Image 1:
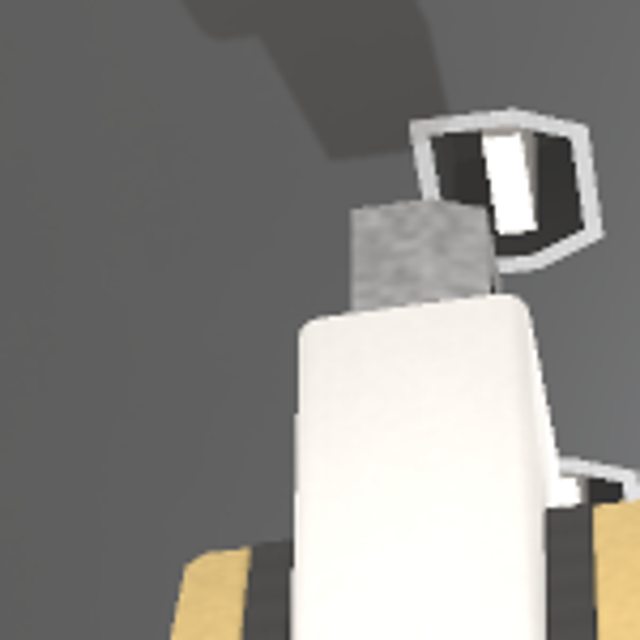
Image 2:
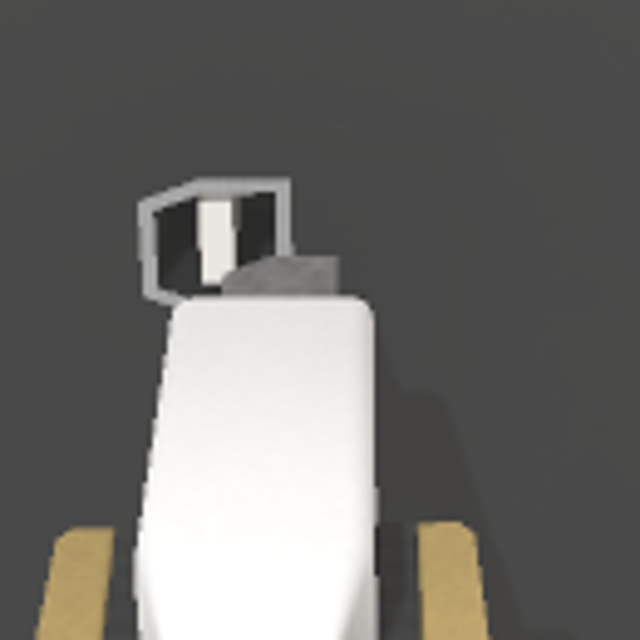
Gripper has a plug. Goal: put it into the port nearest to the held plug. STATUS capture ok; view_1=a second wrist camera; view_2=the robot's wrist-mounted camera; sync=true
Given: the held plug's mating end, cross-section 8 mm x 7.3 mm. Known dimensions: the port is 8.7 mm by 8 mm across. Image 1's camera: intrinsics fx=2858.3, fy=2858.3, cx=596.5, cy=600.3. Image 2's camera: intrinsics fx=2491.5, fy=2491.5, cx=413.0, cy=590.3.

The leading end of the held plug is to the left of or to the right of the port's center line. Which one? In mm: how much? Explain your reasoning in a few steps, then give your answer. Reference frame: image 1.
Leading end at [429, 253], port at [509, 192]
Gap along the axis ≈ 6.5 mm
Pushed straight in, it lands at [432, 192]
Its miss has a component of 77.2 px to the left
Scale that way ≈ 17.29 px/mm
Offset = 77.2 / 17.29 = 4.5 mm
Final answer: Left, 4.5 mm

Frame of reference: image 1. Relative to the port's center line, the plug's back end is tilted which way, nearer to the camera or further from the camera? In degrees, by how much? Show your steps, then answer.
Leading end at [429, 253]
20 mm back along its center line: [434, 503]
If it were straight, that would be at [421, 463]
The difference has a component of 42.4 px further from the camera
At about 15.78 px/mm, that's 42.4 / 15.78 = 2.7 mm
Its back end leans asin(2.7 / 20) = 8° that way, so its leading end points nearer to the camera
Final answer: Further, 8°

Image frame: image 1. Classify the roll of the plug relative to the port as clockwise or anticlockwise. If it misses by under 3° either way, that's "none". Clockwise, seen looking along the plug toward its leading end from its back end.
none

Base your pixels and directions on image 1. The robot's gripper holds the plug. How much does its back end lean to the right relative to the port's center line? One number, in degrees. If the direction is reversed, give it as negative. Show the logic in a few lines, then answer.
Leading end at [429, 253]
20 mm back along its center line: [434, 503]
If it were straight, that would be at [421, 463]
The difference has a component of 13.9 px to the right
At about 19.65 px/mm, that's 13.9 / 19.65 = 0.7 mm
Its back end leans asin(0.7 / 20) = 2° that way, so its leading end points to the left
Final answer: 2
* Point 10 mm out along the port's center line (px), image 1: [509, 285]
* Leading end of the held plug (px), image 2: [281, 311]
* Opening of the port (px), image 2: [216, 249]
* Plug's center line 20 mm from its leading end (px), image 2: [271, 464]
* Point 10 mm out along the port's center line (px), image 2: [210, 335]
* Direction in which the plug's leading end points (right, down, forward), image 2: [-0.01, -0.54, 0.84]
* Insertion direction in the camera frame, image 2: [-0.03, -0.65, 0.76]
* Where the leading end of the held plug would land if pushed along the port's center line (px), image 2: [283, 256]

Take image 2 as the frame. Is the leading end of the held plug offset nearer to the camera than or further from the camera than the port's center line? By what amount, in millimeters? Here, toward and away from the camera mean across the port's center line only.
Further, 0.3 mm

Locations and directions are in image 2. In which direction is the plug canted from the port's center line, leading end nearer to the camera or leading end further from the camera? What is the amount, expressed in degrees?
Further, 8°
